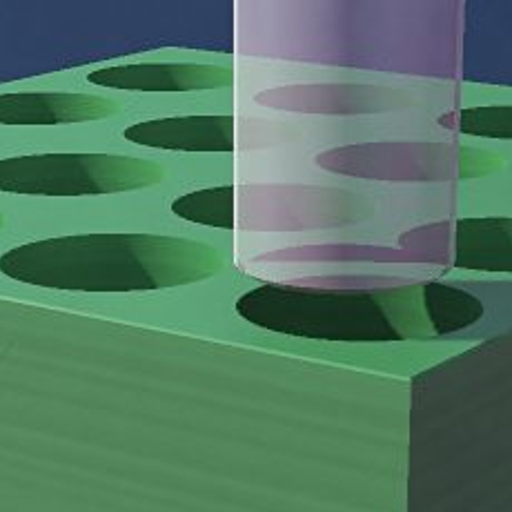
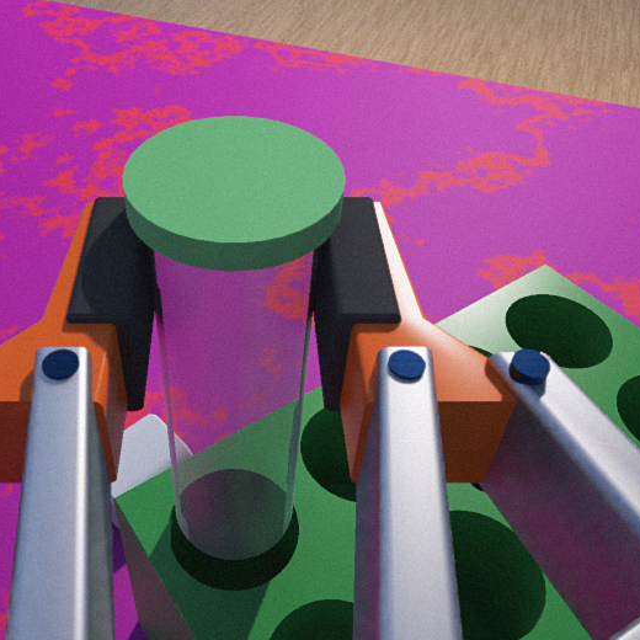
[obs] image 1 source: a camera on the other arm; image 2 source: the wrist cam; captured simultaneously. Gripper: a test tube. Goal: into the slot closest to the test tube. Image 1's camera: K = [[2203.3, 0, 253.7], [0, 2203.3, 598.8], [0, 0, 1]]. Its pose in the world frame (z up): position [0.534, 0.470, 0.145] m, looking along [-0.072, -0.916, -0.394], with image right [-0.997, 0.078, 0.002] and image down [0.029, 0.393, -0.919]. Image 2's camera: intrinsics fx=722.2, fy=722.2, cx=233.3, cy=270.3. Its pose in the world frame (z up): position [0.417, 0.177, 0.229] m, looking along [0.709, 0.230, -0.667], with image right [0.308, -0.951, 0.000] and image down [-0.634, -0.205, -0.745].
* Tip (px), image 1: [343, 268]
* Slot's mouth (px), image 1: [359, 306]
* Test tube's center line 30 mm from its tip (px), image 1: [348, 20]
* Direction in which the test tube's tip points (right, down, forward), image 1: [0.00, 0.92, 0.39]
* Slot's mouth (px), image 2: [233, 525]
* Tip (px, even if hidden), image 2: [233, 505]
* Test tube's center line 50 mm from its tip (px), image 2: [233, 365]
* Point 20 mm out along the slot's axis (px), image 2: [233, 479]
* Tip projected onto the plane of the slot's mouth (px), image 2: [233, 517]
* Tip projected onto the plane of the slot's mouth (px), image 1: [342, 308]
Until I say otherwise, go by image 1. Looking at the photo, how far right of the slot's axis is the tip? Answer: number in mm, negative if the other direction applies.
-2.1
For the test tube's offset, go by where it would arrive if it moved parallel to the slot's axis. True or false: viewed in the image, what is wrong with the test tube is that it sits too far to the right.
False
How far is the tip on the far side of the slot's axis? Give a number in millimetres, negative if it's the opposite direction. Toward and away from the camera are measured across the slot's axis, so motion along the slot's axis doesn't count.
-0.9
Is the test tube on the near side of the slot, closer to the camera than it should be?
Yes
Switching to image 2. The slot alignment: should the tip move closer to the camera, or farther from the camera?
Closer
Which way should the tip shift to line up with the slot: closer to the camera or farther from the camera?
Closer
